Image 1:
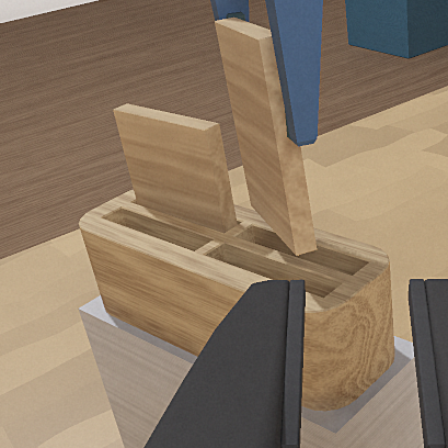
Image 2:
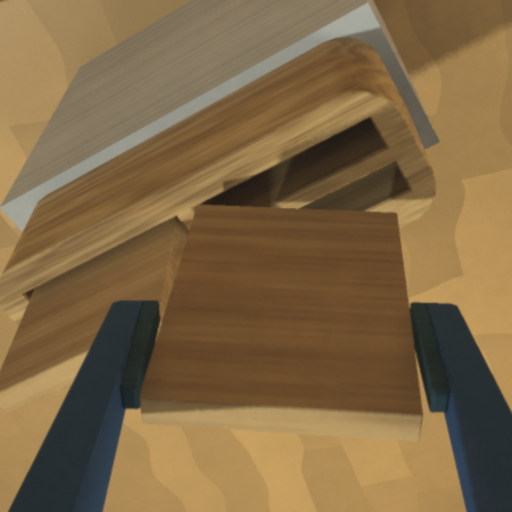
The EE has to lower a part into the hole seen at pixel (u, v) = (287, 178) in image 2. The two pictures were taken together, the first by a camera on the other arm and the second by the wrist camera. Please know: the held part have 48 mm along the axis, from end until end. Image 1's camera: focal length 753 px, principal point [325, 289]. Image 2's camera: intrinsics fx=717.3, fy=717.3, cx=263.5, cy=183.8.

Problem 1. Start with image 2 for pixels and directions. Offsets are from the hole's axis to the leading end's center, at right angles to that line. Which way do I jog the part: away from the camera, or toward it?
toward
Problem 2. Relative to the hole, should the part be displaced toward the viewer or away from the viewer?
Toward the viewer
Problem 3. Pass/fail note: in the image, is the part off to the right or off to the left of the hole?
Off to the right
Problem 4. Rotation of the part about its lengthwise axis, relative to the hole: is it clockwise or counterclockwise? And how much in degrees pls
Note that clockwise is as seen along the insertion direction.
clockwise, 30°
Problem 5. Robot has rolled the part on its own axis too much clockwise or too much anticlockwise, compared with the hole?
clockwise
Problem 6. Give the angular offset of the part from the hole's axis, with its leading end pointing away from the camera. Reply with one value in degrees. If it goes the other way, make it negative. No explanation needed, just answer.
0
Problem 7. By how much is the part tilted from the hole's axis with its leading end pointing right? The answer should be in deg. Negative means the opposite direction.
5
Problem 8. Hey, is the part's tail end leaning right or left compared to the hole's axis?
left
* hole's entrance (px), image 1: [298, 247]
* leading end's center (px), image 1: [281, 226]
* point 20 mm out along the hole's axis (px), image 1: [289, 176]
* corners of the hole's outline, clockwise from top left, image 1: [234, 235], [252, 224], [369, 260], [352, 274]
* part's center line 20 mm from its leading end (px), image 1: [267, 149]
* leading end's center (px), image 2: [295, 219]
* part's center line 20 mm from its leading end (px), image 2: [290, 286]
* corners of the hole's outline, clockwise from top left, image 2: [192, 208], [369, 117], [386, 147], [211, 234]
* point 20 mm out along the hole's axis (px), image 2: [290, 237]
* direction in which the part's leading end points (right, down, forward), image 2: [0.09, -0.52, 0.85]
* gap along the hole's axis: 8.1 mm
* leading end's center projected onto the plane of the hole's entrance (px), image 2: [294, 196]
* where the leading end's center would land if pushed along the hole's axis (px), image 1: [285, 254]
